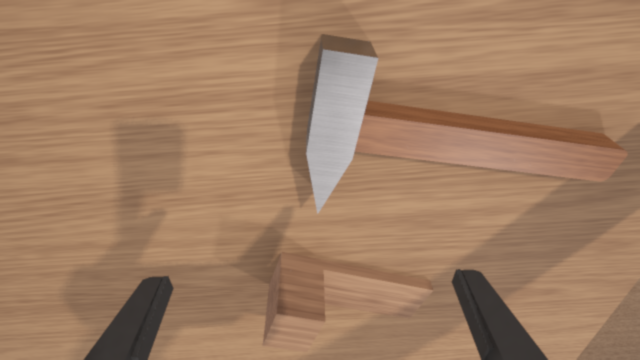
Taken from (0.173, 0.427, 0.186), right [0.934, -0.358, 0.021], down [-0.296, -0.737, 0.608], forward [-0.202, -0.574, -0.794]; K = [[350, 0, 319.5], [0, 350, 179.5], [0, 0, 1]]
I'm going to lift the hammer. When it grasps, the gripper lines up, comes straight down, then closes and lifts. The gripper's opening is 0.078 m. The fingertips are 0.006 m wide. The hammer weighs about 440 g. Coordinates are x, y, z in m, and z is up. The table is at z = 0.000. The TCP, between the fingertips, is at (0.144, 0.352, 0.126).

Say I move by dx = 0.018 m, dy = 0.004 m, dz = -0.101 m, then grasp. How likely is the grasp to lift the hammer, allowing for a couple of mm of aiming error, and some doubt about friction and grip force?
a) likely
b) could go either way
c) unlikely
b

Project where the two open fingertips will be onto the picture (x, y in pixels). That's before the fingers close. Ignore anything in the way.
(263, 94) and (423, 92)
